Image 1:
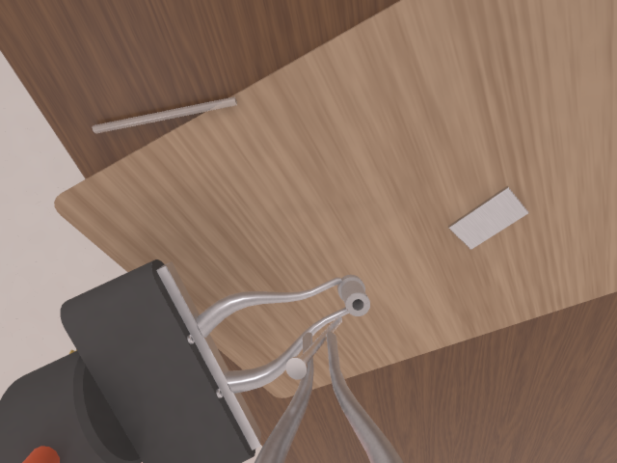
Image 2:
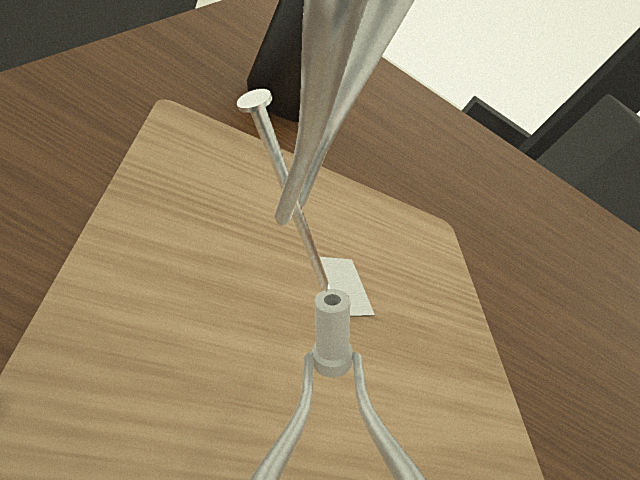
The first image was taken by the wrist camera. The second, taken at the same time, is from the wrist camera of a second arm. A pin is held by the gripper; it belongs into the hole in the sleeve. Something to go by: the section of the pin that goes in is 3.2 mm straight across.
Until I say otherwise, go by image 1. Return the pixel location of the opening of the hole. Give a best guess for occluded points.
(358, 304)

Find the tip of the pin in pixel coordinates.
(341, 317)

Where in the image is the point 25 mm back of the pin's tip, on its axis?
(328, 332)

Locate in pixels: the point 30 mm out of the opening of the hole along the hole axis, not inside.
(367, 327)

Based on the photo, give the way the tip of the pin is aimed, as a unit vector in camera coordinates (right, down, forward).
[0.29, -0.03, 0.96]

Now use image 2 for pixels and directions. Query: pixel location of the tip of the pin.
(326, 291)

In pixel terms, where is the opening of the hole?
(332, 299)

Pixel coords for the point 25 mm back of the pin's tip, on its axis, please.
(306, 237)

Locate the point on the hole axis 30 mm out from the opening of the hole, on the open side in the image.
(332, 225)

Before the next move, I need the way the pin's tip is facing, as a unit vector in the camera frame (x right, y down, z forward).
[0.23, 0.66, 0.71]

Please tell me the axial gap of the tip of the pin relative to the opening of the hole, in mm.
11.9 mm

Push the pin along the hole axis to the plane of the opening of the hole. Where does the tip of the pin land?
(327, 319)

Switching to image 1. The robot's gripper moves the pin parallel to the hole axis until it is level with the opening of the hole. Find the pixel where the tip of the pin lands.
(338, 309)

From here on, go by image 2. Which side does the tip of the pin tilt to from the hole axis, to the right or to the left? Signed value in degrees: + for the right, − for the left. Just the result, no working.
12

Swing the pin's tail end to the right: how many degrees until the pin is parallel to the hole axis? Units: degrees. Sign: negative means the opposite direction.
12

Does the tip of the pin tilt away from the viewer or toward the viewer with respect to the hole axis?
away

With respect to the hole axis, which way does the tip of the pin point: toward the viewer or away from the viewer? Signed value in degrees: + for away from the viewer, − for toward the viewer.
14

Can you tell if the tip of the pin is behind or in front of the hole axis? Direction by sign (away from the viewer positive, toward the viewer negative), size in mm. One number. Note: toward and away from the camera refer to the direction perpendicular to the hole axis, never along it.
-9.7

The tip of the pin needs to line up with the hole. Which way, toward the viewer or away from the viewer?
away
